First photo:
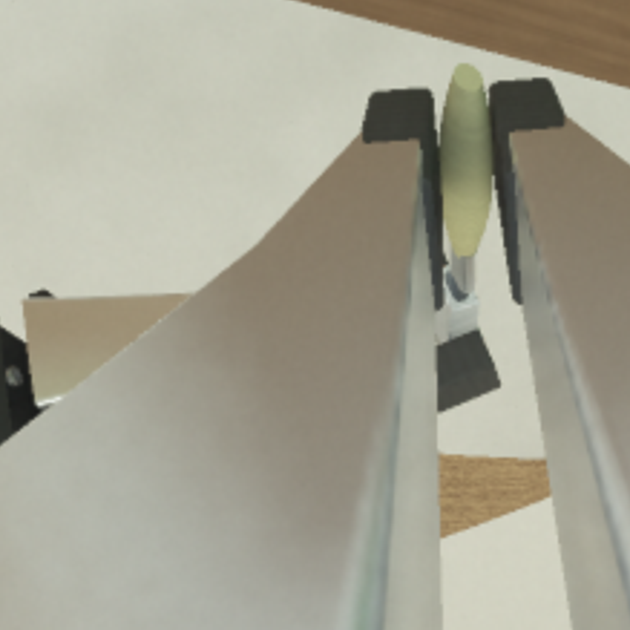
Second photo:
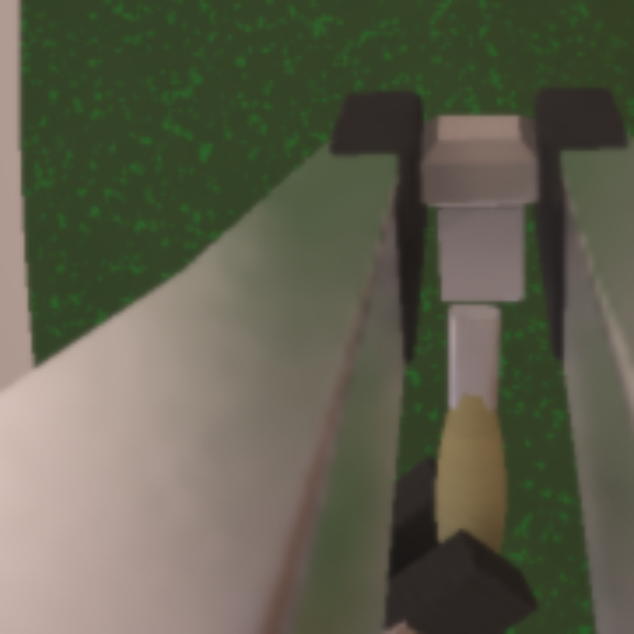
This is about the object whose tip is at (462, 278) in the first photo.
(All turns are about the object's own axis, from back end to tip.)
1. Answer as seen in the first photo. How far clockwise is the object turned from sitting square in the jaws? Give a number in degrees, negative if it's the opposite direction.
-23
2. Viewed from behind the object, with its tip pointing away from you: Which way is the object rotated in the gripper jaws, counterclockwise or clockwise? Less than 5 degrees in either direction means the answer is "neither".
Counterclockwise
